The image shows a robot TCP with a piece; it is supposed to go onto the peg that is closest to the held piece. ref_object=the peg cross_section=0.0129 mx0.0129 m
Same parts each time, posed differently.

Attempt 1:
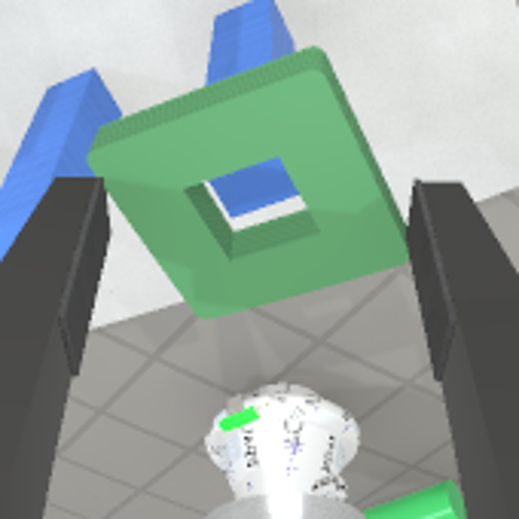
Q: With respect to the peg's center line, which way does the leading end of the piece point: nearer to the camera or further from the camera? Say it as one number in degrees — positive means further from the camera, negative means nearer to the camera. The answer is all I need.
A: -2
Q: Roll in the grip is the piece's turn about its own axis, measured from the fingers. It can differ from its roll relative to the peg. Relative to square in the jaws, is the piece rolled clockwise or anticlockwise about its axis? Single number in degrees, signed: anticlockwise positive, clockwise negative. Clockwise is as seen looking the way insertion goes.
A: +26
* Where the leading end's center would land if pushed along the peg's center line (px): (256, 173)

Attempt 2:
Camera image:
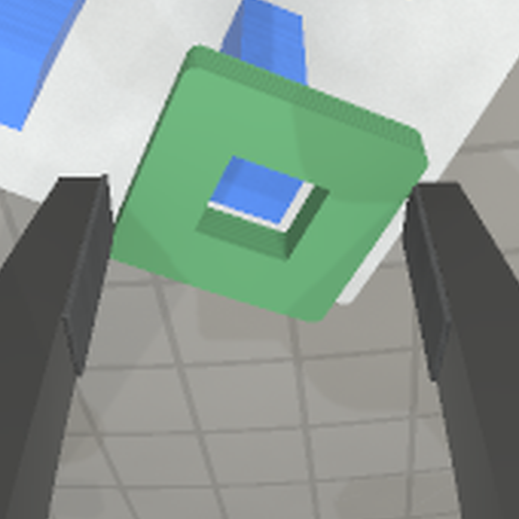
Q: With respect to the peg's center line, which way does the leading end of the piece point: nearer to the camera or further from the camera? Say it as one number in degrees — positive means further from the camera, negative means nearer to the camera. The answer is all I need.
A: 0
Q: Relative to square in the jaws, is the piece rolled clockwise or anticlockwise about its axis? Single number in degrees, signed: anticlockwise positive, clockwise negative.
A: -23
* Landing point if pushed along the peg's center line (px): (261, 182)

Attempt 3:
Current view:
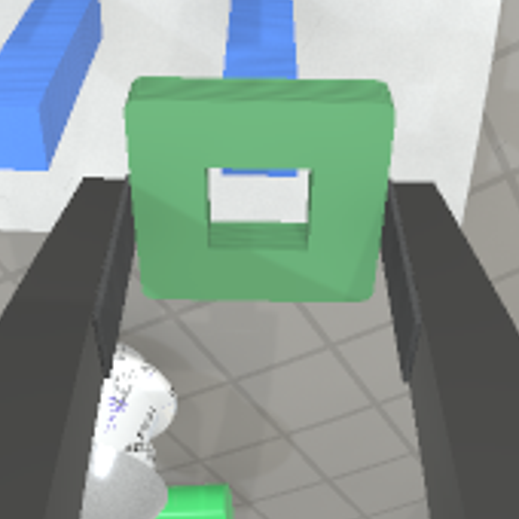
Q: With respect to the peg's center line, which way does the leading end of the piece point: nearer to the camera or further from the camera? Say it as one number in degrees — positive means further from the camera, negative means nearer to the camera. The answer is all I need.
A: 0
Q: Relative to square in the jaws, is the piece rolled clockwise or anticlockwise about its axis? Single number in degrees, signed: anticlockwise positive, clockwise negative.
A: 0
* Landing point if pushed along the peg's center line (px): (259, 144)

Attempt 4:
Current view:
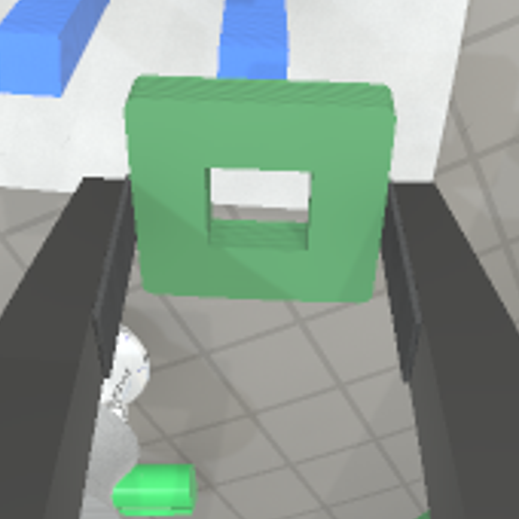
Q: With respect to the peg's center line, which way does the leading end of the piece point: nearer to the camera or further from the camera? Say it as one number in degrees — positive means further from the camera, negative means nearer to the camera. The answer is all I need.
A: -5
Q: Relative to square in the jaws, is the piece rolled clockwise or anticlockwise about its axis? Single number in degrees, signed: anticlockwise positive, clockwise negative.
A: 0
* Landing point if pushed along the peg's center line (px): (260, 90)

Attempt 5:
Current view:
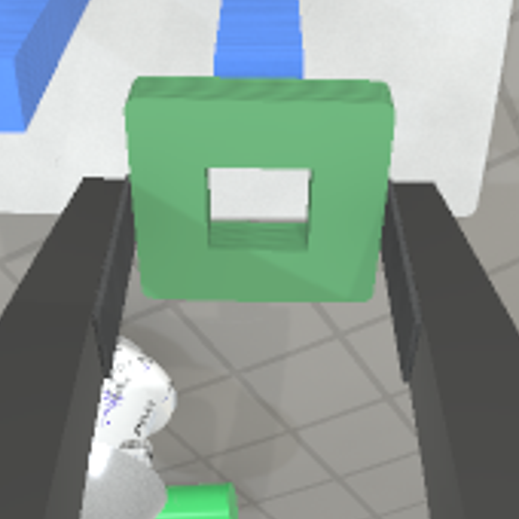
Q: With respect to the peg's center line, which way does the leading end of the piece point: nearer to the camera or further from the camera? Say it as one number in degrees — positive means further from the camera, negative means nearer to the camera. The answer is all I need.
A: +1
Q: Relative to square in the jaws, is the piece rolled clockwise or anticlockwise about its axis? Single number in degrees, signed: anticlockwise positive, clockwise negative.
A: 0
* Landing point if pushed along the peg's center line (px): (259, 171)

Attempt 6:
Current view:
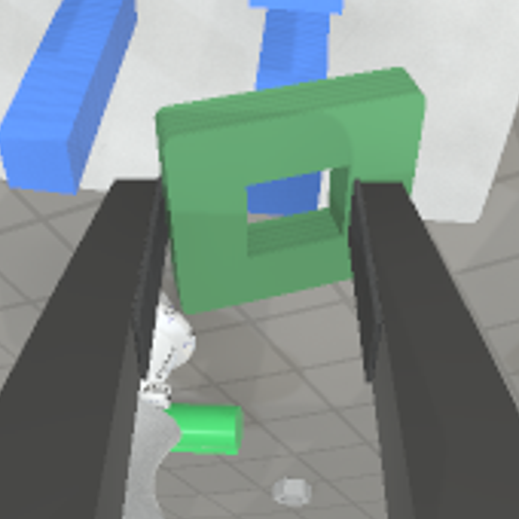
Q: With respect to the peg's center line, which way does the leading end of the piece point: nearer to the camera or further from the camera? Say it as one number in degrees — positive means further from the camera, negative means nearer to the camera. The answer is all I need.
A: +5
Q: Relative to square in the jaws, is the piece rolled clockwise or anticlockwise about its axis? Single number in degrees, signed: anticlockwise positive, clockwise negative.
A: +1
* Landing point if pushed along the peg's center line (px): (286, 147)

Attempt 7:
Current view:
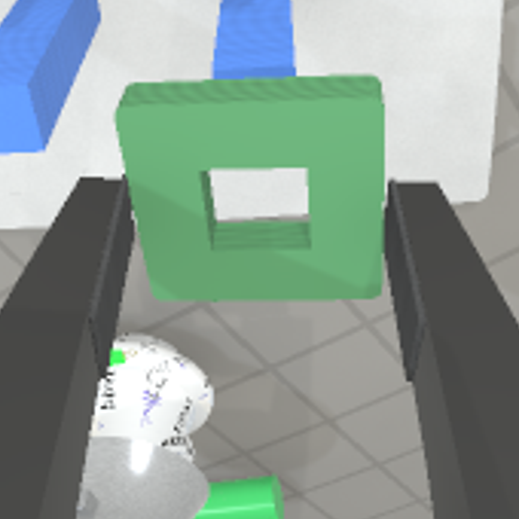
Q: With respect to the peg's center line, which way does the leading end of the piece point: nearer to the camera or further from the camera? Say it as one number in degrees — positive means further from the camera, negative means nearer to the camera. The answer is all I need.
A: 0
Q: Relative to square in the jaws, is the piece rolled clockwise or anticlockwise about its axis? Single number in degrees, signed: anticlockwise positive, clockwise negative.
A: +5
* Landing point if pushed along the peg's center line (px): (260, 147)

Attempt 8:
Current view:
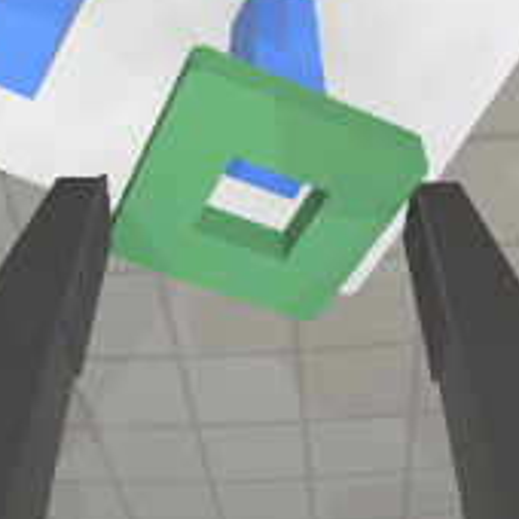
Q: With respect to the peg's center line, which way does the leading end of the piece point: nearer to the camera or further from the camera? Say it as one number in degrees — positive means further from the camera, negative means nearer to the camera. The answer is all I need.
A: -2
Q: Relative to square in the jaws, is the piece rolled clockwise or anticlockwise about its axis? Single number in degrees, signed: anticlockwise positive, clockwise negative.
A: -24
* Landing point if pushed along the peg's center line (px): (260, 178)
